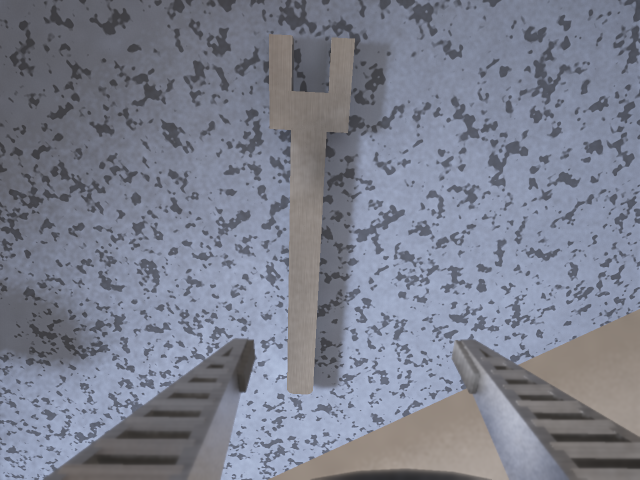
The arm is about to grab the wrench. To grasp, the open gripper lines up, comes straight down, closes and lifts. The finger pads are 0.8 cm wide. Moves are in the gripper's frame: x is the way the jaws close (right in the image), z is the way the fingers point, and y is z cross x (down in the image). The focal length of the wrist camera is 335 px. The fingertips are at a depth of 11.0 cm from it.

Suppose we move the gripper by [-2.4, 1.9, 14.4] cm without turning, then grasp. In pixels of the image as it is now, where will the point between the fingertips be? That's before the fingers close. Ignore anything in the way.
[304, 240]

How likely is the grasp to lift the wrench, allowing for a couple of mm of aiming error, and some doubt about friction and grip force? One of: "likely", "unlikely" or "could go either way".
unlikely

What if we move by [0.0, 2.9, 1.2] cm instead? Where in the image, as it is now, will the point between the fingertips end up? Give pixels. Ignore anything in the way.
[348, 387]

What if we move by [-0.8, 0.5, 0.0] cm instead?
[328, 361]

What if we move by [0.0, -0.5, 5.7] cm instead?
[344, 260]
